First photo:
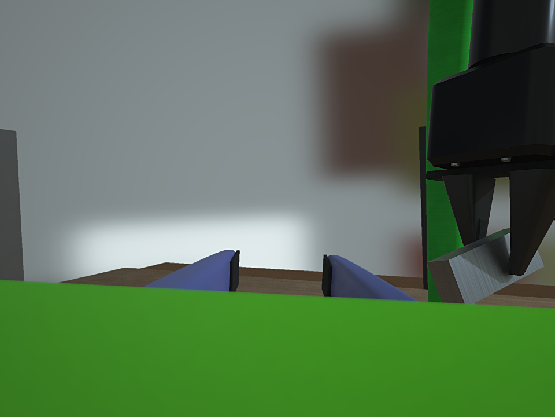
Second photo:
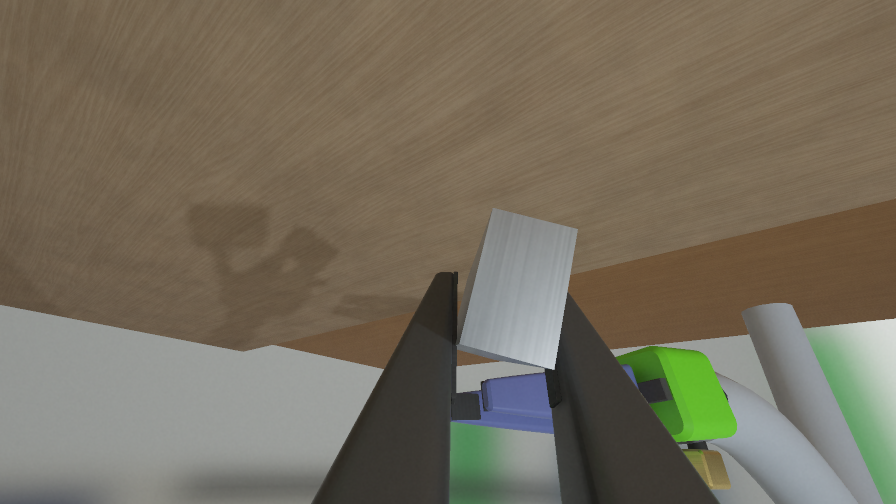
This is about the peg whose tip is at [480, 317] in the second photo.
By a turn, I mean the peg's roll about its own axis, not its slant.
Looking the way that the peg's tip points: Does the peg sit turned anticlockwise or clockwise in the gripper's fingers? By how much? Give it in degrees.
Clockwise, 13 deg

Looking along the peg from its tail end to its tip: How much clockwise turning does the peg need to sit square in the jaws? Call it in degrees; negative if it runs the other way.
-13

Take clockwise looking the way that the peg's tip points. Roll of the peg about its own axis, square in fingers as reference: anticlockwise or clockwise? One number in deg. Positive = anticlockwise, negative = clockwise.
-13

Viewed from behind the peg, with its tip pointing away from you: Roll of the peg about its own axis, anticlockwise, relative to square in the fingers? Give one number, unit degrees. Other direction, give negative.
-13
